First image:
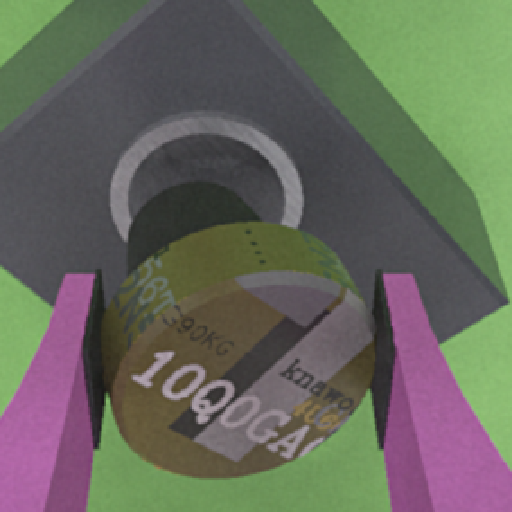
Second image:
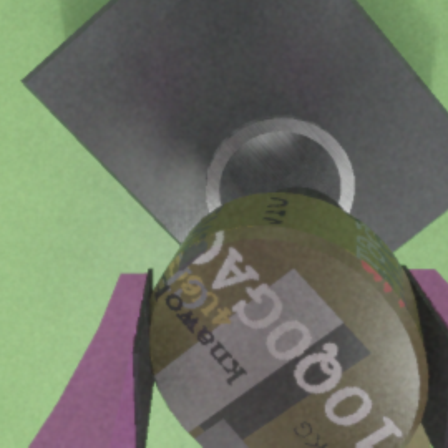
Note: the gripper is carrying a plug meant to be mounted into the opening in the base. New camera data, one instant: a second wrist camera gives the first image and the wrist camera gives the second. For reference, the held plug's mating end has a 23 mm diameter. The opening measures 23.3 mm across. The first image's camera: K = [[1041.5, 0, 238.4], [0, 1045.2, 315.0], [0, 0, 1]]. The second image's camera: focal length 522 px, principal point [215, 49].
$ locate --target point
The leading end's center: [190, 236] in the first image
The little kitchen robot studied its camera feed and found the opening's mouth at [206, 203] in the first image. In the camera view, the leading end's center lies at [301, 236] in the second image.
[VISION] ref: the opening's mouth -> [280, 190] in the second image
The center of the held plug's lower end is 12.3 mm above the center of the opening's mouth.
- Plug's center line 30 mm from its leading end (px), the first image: [251, 386]
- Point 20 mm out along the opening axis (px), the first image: [202, 286]
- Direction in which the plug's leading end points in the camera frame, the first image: [-0.27, -0.63, 0.73]
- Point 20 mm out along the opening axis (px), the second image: [298, 247]
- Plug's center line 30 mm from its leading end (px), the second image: [276, 364]
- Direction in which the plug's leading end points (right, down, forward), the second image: [0.25, -0.13, 0.96]
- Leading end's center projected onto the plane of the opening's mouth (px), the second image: [289, 203]
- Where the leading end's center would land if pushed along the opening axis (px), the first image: [193, 188]

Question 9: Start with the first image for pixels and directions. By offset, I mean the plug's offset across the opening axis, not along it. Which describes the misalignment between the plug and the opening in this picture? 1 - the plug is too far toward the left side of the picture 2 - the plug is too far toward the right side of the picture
1

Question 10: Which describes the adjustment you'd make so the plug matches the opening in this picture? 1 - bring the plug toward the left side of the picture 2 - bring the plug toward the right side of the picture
2

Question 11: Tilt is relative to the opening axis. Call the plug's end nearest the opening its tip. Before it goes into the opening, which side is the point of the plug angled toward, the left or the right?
It's angled toward the left.

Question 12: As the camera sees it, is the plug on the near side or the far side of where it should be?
the near side
